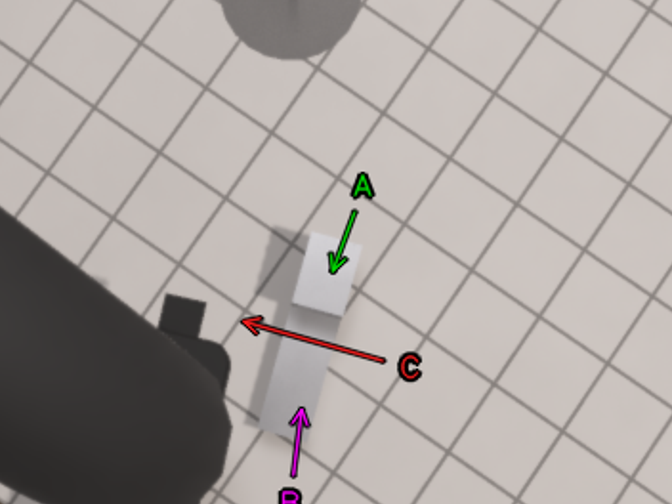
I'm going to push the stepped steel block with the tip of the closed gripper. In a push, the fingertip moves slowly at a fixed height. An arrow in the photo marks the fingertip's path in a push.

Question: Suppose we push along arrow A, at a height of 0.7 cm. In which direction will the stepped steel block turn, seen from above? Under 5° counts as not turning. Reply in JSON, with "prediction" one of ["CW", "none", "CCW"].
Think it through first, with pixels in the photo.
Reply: The push goes from (354, 211) to (332, 271).
In the photo, it goes mostly down.
The center of mass is at (315, 315).
The push's line passes through the center of mass.
Pushing down, through the center of mass, slides it with almost no turn.
Answer: {"prediction": "none"}
